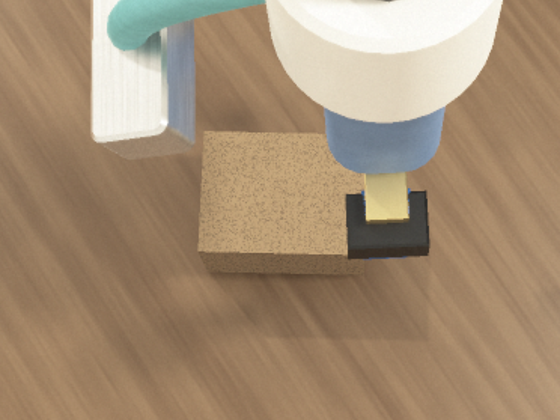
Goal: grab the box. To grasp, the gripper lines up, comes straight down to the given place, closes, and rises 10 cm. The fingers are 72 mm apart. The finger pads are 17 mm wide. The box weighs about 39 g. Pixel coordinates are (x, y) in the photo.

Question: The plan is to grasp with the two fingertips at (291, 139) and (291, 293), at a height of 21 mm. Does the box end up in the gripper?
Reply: Yes.
